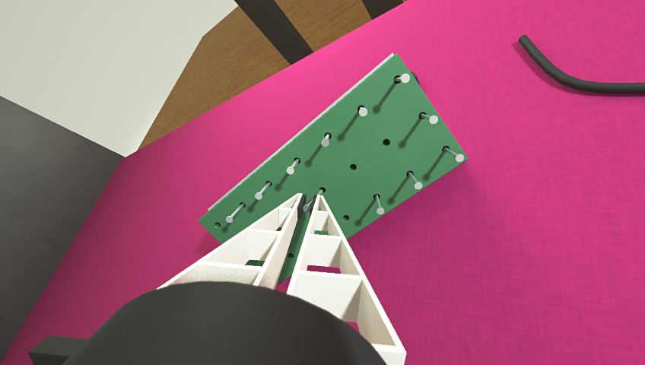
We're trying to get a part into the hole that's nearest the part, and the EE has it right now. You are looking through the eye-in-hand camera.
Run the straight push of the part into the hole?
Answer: Not yet. Swing the part's back end 10.3° right, pivoting on its tip. Move the part 1.2 mm away from the camera. Then push it straight in.
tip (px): (322, 189)
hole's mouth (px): (322, 190)
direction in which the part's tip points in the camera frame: [0.25, -0.30, 0.92]
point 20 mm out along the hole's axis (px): (319, 200)
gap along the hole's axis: 1.3 mm
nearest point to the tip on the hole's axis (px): (322, 191)
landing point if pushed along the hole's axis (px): (322, 189)
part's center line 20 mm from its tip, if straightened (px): (319, 199)
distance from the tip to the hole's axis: 1.2 mm
